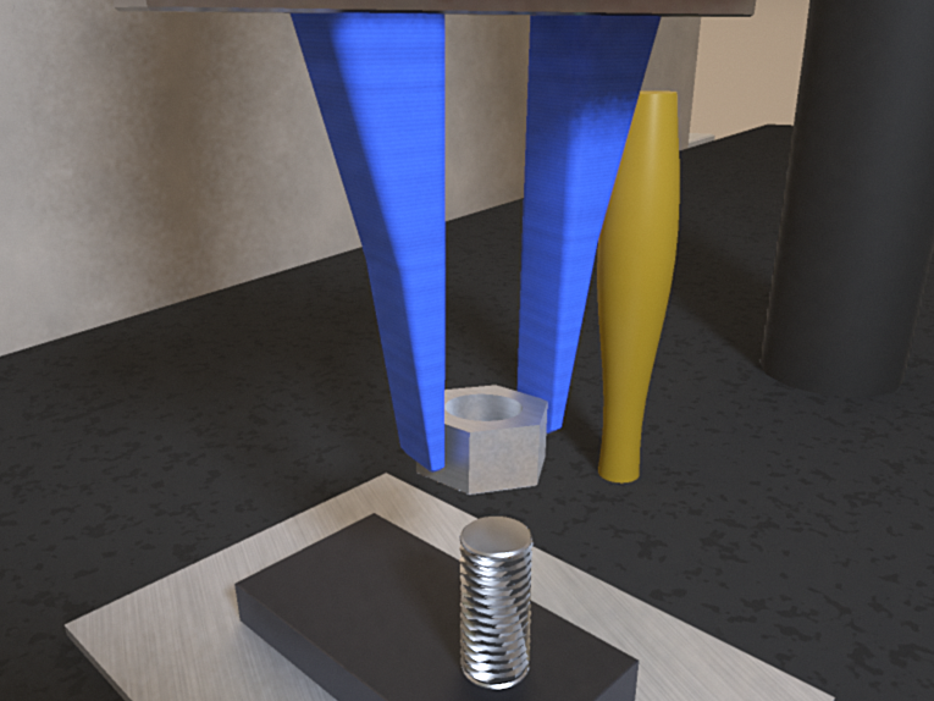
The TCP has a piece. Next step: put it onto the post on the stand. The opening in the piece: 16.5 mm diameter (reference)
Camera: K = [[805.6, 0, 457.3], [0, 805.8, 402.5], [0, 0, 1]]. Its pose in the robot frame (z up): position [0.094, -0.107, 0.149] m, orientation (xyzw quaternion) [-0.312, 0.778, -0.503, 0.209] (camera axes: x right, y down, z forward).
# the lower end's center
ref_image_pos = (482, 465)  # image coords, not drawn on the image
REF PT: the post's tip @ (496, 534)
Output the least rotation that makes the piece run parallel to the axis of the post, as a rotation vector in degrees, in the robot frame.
[-4, -2, 0]
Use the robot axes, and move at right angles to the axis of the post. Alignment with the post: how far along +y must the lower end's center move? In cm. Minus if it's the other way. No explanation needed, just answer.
0.4
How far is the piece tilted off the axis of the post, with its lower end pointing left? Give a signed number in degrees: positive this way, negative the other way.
1
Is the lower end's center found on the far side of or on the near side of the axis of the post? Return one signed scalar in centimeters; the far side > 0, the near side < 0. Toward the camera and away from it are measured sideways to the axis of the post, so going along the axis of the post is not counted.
0.8
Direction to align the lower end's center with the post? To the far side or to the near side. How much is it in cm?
Near side, 0.8 cm
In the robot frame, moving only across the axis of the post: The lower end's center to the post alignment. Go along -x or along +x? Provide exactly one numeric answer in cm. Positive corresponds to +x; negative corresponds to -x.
-0.8
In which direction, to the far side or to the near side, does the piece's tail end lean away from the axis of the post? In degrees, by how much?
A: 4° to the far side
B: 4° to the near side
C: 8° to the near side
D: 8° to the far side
A
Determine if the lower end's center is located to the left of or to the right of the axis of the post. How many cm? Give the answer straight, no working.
Left, 0.3 cm
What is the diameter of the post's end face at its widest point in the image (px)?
68 px
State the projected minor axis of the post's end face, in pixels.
37 px
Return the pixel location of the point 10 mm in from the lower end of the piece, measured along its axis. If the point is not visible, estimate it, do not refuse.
(483, 422)
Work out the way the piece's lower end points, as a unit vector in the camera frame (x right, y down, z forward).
[-0.01, 0.94, 0.34]
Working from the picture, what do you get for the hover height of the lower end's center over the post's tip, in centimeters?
1.2 cm
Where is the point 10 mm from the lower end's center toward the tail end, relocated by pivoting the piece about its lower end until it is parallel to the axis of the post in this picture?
(482, 424)
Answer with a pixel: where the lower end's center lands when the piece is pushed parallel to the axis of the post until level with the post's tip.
(482, 513)
